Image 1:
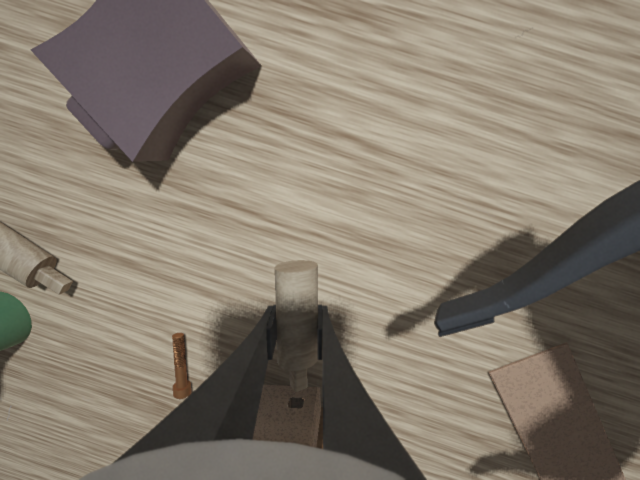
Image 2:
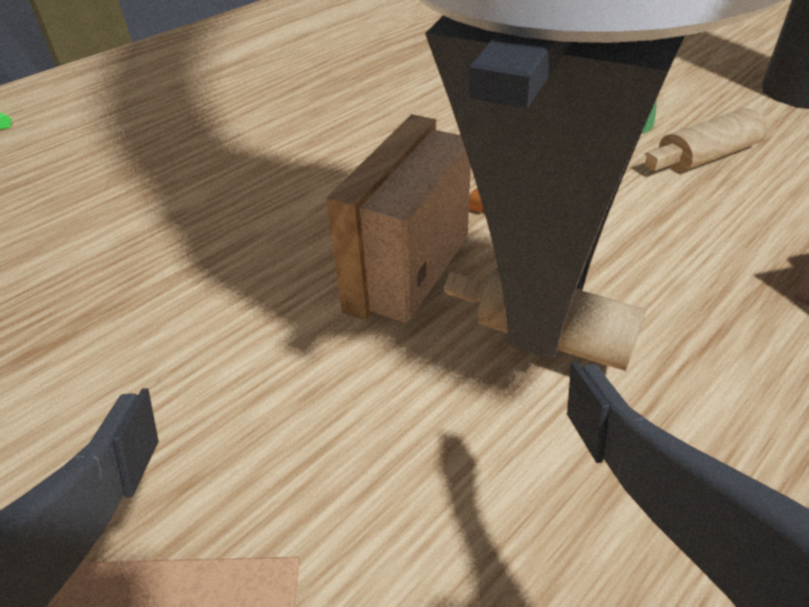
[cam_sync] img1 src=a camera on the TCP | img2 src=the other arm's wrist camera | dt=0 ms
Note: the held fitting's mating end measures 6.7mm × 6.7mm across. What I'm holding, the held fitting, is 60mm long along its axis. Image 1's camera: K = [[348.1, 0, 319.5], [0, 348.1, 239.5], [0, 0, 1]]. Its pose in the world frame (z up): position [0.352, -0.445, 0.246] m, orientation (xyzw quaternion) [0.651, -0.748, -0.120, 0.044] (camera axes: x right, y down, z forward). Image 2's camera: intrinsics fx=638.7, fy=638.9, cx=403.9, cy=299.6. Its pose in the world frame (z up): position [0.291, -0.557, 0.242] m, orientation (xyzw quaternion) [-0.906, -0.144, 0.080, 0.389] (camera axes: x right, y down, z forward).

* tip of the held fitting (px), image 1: (298, 386)
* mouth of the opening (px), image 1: (296, 402)
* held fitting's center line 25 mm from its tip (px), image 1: (297, 339)
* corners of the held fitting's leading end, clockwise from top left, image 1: (289, 384), (301, 380), (308, 387), (295, 392)
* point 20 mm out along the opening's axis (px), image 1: (294, 366)
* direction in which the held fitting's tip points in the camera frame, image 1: [0.00, 0.97, 0.25]
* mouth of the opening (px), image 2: (422, 274)
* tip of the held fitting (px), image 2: (448, 282)
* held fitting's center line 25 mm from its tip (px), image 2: (521, 305)
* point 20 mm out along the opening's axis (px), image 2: (477, 291)
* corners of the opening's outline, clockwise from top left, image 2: (426, 260), (426, 276), (417, 289), (417, 272)
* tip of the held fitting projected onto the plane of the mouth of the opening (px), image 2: (419, 274)
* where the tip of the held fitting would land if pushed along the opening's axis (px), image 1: (299, 405)
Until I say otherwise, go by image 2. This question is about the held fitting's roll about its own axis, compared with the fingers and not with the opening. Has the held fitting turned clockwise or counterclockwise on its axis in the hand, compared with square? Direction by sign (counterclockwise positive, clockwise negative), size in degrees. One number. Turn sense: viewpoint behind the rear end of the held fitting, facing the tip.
31
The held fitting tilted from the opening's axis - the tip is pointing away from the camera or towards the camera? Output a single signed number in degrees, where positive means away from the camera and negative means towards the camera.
1
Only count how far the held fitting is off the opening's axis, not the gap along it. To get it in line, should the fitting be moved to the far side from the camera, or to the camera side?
To the far side from the camera, 2.5 mm.
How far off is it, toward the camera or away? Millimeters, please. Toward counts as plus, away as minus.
+2.5 mm
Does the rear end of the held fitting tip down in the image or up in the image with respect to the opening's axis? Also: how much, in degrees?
0°
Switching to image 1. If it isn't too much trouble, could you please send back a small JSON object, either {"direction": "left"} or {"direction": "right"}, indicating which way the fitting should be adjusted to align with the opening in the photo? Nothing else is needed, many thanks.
{"direction": "left"}
